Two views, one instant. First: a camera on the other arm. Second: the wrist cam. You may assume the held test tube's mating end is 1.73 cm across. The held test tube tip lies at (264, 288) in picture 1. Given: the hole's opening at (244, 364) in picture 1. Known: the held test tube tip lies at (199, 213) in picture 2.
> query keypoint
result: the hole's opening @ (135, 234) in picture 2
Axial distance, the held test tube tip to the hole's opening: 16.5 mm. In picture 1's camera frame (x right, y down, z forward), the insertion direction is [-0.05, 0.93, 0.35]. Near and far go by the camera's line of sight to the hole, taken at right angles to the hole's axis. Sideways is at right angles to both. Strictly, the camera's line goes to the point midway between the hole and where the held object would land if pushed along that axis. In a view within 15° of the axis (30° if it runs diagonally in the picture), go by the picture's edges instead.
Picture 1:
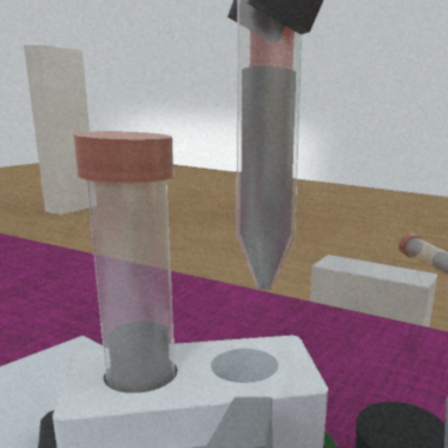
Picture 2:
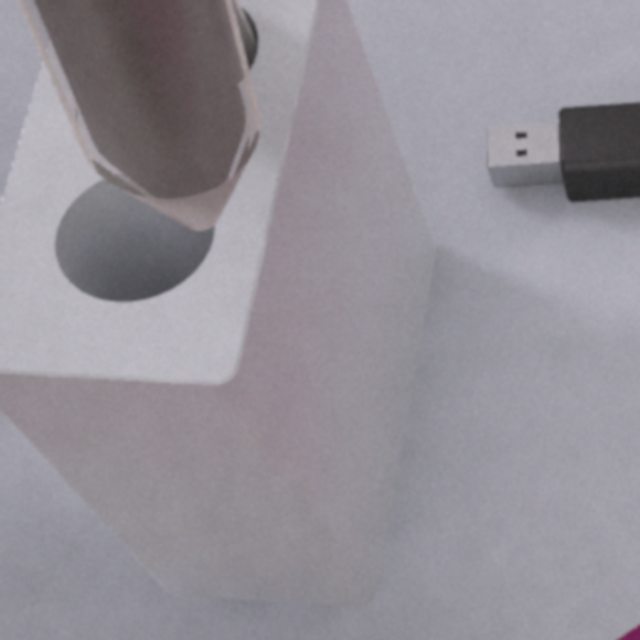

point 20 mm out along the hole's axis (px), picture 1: (245, 297)
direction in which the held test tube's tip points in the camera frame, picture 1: [-0.03, 0.98, 0.21]
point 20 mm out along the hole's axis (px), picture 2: (65, 124)
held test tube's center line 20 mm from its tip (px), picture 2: (159, 95)
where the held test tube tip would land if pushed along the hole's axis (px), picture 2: (247, 298)
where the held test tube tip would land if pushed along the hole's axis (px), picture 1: (263, 338)
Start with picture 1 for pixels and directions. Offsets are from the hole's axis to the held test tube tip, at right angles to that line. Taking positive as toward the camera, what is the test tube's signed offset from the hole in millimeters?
-16.1 mm
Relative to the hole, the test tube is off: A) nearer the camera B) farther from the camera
B
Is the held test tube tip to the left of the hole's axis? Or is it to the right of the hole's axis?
right
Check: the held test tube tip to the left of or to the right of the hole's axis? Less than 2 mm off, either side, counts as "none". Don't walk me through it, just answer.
right
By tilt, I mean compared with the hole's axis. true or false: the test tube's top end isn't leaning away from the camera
false
